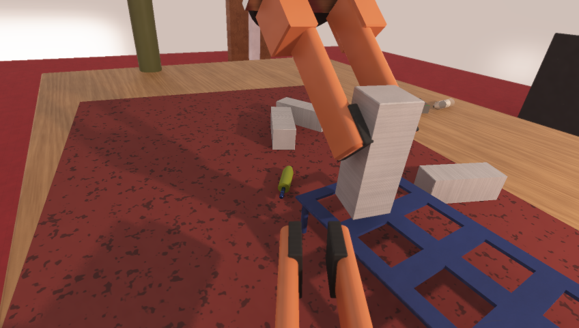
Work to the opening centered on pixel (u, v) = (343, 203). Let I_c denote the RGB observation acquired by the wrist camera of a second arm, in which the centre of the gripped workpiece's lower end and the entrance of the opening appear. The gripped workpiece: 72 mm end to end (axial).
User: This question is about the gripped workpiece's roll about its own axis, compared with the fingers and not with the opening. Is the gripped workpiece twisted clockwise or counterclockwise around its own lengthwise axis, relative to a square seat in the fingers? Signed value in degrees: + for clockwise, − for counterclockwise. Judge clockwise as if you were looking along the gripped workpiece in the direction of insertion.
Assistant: +15
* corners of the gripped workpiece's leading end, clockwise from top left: (336, 194), (368, 189), (388, 213), (353, 219)
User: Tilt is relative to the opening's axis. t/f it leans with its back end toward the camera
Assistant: true
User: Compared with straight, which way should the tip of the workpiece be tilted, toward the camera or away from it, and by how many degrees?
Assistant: Toward the camera, 2°
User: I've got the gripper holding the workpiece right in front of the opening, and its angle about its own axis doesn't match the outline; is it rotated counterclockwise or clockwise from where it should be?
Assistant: It's rotated 15° clockwise from where it should be.
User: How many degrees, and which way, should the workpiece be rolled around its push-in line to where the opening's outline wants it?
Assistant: 15° counterclockwise.
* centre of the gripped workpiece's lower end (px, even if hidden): (361, 203)
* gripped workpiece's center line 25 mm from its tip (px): (369, 170)
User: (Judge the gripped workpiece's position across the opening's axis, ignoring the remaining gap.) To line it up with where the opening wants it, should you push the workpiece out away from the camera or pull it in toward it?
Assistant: Push out
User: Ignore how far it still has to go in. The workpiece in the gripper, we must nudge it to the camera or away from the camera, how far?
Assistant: Away from the camera, 10.5 mm.
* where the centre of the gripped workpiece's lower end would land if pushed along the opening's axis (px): (358, 217)
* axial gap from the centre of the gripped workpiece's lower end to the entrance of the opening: 10.8 mm
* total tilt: 3°
